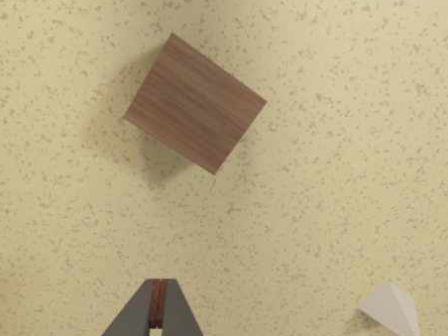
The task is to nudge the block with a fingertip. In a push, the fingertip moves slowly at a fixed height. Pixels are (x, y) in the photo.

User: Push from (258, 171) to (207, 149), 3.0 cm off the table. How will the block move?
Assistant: It slides, and turns clockwise by about 15° (seen from above).
